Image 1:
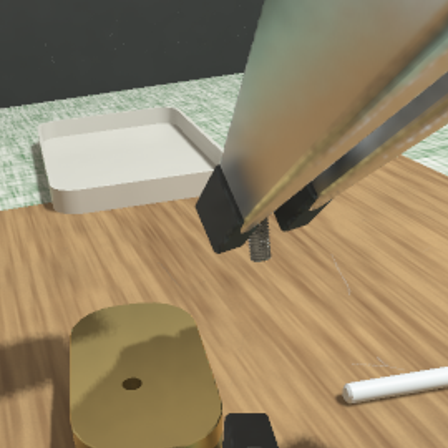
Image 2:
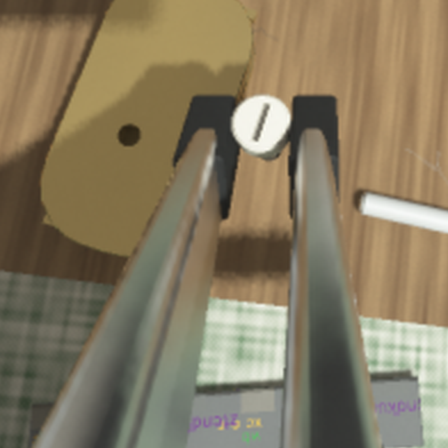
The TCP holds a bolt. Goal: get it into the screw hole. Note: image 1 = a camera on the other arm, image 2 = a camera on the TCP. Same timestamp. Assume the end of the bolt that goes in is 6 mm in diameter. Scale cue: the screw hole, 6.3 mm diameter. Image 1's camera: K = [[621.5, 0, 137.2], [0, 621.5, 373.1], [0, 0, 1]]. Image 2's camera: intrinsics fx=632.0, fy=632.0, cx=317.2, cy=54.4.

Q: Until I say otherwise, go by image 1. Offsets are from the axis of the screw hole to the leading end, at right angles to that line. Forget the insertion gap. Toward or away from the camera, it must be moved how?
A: Toward the camera

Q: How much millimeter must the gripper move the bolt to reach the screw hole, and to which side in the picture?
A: 39 mm to the left

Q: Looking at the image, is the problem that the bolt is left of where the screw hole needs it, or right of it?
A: It's right of it.

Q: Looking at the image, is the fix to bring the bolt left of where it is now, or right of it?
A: The fix is to bring it left.

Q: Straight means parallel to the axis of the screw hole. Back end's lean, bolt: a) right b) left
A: b

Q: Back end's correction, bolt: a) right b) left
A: a

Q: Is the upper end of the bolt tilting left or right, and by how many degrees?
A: Left, 6 degrees
